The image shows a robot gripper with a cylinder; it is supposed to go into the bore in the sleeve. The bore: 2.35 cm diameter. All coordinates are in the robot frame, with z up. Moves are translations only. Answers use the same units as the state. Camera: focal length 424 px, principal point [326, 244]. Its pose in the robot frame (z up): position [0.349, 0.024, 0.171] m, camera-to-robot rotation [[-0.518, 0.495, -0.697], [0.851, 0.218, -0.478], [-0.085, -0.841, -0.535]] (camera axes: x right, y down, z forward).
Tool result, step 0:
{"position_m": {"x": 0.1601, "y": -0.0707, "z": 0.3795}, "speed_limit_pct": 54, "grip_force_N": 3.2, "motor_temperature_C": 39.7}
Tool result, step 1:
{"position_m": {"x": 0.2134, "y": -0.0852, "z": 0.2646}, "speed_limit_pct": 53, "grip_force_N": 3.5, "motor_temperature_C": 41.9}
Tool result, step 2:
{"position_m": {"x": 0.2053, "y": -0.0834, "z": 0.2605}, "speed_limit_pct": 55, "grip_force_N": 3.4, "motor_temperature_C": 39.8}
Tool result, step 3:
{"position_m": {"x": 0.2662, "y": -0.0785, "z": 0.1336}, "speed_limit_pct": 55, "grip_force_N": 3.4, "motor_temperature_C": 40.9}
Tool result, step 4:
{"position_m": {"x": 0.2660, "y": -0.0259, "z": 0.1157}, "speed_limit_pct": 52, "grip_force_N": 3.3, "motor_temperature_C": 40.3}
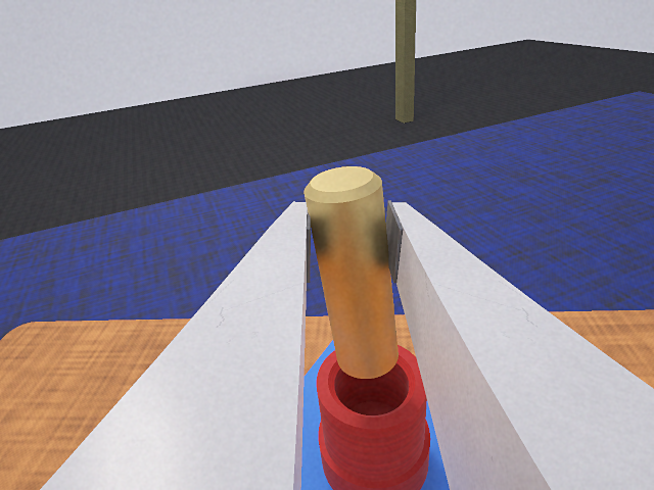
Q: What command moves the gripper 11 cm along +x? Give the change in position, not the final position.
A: {"x": 0.1100, "y": 0.0000, "z": 0.0000}
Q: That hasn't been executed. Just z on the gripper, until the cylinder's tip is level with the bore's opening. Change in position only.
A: {"x": 0.0000, "y": 0.0000, "z": -0.0100}
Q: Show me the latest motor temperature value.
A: 40.3 C
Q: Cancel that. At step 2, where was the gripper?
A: {"x": 0.2053, "y": -0.0834, "z": 0.2605}
